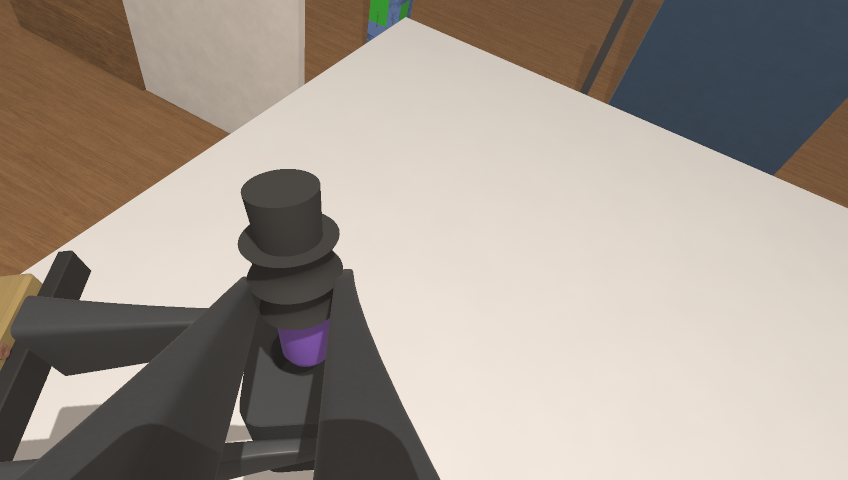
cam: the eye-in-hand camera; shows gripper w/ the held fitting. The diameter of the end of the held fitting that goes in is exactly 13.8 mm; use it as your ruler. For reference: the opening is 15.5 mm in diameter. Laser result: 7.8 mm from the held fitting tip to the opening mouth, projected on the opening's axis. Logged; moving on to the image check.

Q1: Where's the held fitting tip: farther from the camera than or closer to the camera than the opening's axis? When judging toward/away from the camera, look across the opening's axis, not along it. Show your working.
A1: Leading end at [309, 350], opening at [298, 347]
Gap along the axis ≈ 7.8 mm
Pushed straight in, it lands at [311, 363]
Its miss has a component of 18.2 px closer to the camera
Scale that way ≈ 3.08 px/mm
Offset = 18.2 / 3.08 = 5.9 mm
Answer: Closer
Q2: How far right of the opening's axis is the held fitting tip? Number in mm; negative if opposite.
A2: 2.8
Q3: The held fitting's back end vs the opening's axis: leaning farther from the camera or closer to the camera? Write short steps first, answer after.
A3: If it were straight, the held fitting would be seen about 29° from end-on
It's seen about 42° from end-on
Its back end leans 42 - 29 = 13° farther from the camera, so its leading end points closer to the camera
Answer: Farther
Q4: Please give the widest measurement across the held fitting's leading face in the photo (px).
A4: 43 px
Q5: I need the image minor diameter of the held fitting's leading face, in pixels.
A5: 31 px
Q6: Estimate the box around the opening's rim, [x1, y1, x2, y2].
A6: [270, 324, 325, 372]
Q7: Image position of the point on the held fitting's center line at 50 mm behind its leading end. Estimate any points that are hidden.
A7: [282, 193]
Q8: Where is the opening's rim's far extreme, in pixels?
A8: [294, 325]
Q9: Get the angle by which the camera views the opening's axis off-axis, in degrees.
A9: 30°
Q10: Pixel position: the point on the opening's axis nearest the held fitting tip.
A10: [295, 334]
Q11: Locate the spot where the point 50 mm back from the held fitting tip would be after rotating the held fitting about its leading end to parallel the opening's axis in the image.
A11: [289, 227]
